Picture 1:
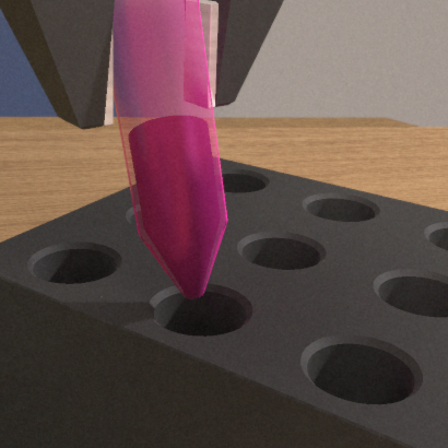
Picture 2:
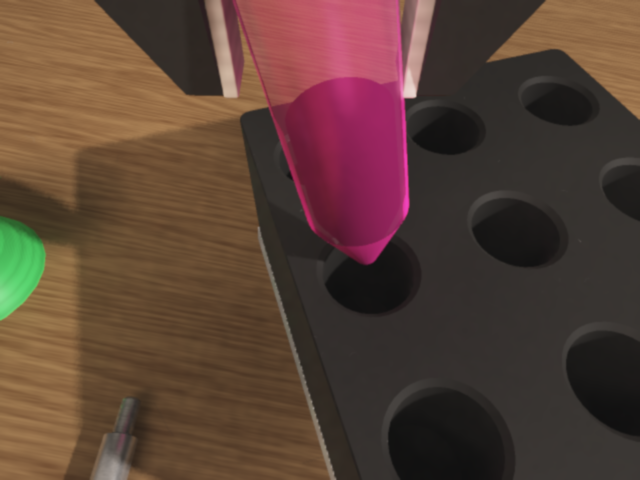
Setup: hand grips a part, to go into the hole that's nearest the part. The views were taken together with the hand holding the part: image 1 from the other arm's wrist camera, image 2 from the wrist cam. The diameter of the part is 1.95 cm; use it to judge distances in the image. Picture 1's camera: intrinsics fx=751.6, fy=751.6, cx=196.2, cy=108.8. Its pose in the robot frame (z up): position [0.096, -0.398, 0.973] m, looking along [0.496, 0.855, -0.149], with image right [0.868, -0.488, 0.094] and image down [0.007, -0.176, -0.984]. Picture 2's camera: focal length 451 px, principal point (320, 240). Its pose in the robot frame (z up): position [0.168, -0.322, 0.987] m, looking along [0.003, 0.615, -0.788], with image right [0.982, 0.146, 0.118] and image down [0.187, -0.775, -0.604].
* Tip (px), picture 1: (193, 292)
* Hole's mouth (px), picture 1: (200, 307)
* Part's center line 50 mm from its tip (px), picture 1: (160, 82)
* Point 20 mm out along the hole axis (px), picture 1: (202, 224)
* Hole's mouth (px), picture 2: (368, 269)
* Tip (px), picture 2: (366, 255)
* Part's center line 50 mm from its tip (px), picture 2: (326, 46)
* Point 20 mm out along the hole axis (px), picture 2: (378, 213)
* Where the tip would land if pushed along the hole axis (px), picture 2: (364, 262)
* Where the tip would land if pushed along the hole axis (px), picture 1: (193, 305)

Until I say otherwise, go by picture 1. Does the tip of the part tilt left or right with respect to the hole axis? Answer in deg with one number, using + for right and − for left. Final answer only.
9

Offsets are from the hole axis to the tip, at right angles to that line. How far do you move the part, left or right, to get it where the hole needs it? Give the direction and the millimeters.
1.6 mm right

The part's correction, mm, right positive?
1.6 mm

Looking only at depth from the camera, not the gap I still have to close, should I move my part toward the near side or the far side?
Toward the near side.

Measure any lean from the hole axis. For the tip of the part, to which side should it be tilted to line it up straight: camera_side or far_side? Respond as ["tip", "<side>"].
["tip", "camera_side"]

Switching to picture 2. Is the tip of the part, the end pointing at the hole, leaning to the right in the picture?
Yes
